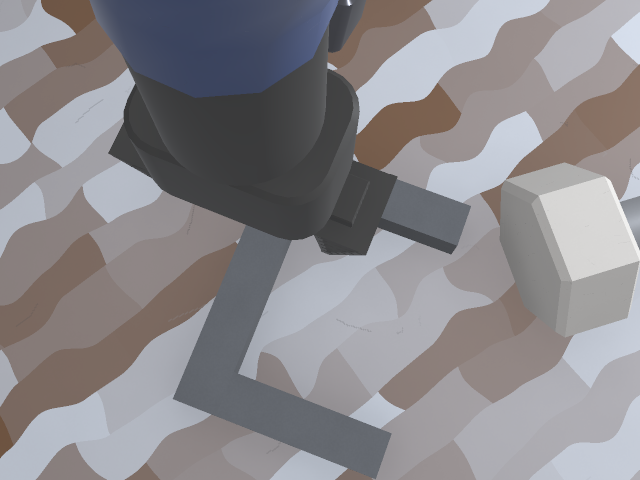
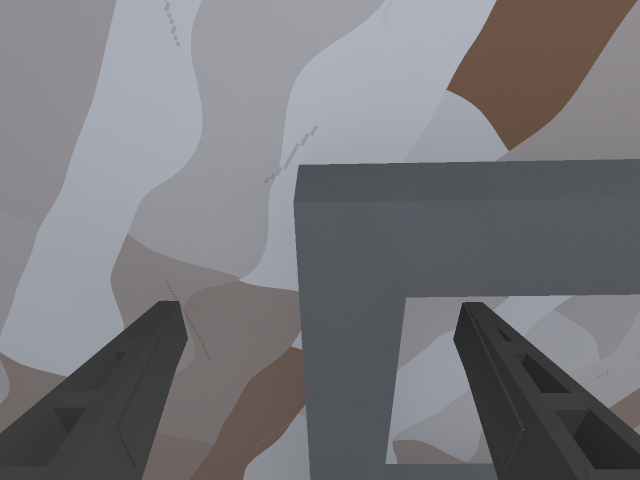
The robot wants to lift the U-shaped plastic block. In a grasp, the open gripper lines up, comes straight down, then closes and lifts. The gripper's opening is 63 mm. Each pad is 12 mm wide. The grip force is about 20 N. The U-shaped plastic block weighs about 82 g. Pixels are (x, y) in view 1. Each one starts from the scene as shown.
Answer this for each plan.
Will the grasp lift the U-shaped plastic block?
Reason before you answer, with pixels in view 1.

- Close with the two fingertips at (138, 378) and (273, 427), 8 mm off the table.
Way in: a finger hits the U-shaped plastic block at (270, 437).
Answer: No

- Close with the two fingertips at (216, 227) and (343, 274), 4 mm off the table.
Way in: clear.
The fingers overlap it by 13 mm from their tips.
Width at the pads: 19 mm
Once gripped, the pads press on it head-on.
Weight: about 82 g
Center of mass: (302, 293), 29 mm horizontally from the middle of where it's gripped
The pads can hold that.
Answer: Yes

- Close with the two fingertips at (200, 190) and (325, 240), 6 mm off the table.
Way in: clear.
The fingers overlap it by 11 mm from their tips.
Width at the pads: 20 mm
Once gripped, the pads press on it head-on.
Weight: about 82 g
Center of mass: (302, 293), 37 mm horizontally from the middle of where it's gripped
The pads can hold that.
Answer: Yes
